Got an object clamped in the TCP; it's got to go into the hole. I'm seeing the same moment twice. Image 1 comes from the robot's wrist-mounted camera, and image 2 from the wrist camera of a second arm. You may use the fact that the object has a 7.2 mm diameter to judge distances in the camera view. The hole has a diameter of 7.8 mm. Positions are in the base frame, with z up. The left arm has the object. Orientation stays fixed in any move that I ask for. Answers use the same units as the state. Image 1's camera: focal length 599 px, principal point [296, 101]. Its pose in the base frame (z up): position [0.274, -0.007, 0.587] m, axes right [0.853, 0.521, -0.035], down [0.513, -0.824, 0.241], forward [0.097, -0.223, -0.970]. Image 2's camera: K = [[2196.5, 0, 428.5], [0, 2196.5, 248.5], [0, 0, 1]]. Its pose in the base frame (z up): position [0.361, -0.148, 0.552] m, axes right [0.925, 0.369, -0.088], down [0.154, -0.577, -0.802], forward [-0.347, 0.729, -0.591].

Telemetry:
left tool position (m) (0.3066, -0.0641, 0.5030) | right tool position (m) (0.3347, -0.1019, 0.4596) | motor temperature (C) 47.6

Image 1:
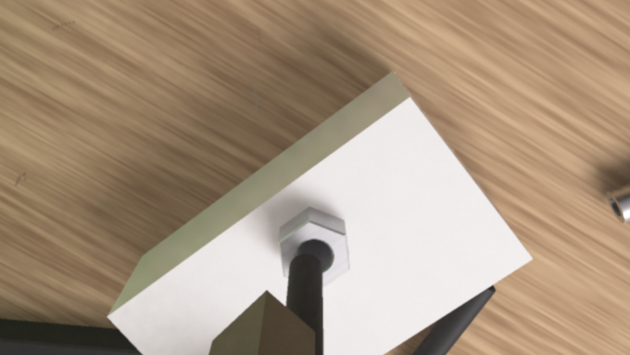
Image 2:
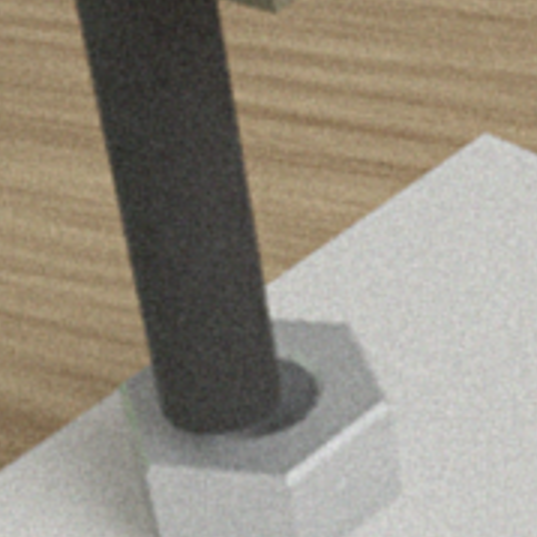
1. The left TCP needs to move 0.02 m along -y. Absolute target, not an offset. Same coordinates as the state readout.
(0.3066, -0.0841, 0.5030)
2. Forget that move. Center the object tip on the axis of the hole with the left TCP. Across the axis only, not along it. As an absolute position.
(0.3071, -0.0615, 0.5030)
